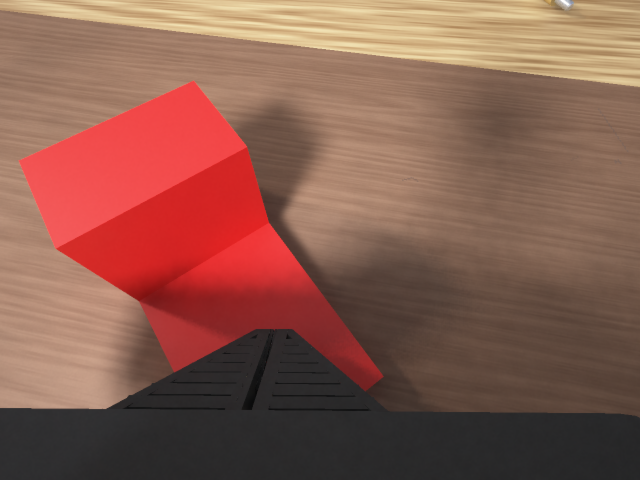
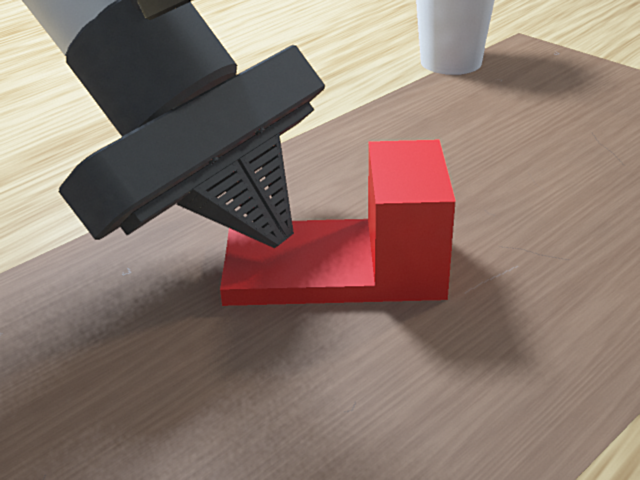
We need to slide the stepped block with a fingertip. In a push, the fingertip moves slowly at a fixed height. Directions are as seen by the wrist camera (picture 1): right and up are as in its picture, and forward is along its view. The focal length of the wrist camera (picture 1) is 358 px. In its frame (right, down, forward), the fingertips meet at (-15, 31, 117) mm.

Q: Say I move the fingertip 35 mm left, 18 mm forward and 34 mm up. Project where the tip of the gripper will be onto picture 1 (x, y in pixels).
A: (188, 231)

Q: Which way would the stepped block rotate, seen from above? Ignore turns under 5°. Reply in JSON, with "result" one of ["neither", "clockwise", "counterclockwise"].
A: {"result": "neither"}

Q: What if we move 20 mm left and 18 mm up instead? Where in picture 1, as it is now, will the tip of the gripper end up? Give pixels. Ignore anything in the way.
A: (214, 279)
